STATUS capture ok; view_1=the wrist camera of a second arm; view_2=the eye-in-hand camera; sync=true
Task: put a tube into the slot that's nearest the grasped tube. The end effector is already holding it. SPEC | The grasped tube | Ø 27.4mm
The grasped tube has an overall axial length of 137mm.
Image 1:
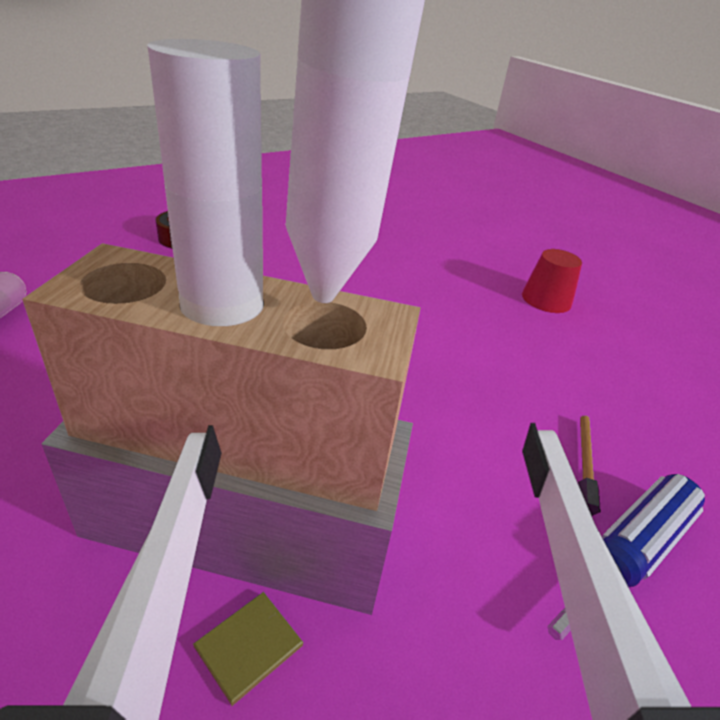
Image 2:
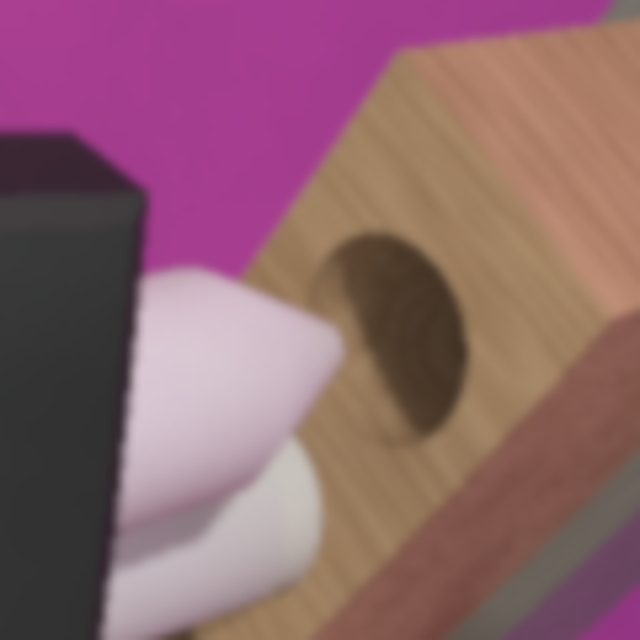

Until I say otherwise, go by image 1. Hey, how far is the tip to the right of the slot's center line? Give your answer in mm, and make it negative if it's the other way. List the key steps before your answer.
Tip at (323, 296), slot at (325, 324)
Gap along the axis ≈ 8.9 mm
Pushed straight in, it lands at (321, 319)
Its miss has a component of 4.0 px to the left
Scale that way ≈ 2.99 px/mm
Offset = 4.0 / 2.99 = 1.3 mm
Answer: -1.3

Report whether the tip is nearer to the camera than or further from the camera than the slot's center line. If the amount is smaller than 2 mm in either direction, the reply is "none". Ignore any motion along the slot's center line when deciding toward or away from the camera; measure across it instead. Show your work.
Image 1: tip at (323, 296), slot at (325, 324)
Image 2: tip at (322, 348), slot at (383, 340)
Let g be the gap along the axis, d the offset away from image 1's camera, and s the offset to the right in image 1
s ≈ -1.3 mm
In image 1 it looks 8.8 mm out along the axis: 0.83 g + 0.56 d = 8.8
In image 2 it looks -1.2 mm across the axis (down is positive): -0.76 d - 0.65 s = -1.2
Solving: g = 8.8 mm, d = 2.7 mm
Answer: Further

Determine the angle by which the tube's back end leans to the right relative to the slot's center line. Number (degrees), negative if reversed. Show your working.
Tip at (323, 296)
50 mm back along its center line: (343, 142)
If it were straight, that would be at (334, 137)
The difference has a component of 10.1 px to the right
At about 3.76 px/mm, that's 10.1 / 3.76 = 2.7 mm
Its back end leans asin(2.7 / 50) = 3° that way, so its tip points to the left
Answer: 3

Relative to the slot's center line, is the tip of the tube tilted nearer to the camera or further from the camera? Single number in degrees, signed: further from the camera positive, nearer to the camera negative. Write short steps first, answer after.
Tip at (323, 296)
50 mm back along its center line: (343, 142)
If it were straight, that would be at (334, 137)
The difference has a component of 3.0 px nearer to the camera
At about 1.09 px/mm, that's 3.0 / 1.09 = 2.8 mm
Its back end leans asin(2.8 / 50) = 3° that way, so its tip points further from the camera
Answer: 3

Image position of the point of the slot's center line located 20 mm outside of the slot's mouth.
(329, 270)

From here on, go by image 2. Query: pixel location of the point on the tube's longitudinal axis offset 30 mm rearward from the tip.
(166, 393)

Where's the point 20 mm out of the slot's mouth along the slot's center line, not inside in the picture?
(280, 370)

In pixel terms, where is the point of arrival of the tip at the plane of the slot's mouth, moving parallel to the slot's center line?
(366, 335)
